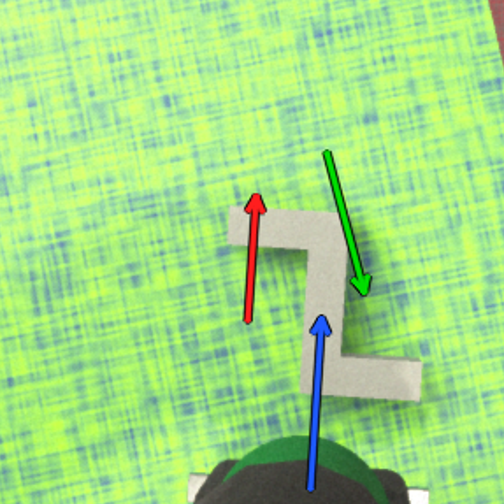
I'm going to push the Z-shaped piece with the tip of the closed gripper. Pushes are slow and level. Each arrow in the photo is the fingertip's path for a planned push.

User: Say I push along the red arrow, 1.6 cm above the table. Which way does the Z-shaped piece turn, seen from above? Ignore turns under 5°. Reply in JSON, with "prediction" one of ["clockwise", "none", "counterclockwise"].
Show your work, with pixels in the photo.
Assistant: The push goes from [247, 320] to [256, 196].
In the photo, it goes mostly up.
The center of mass is at [325, 302].
The push's line passes left of the center of mass.
Pushing up, left of the center of mass, turns it clockwise.
Answer: {"prediction": "clockwise"}
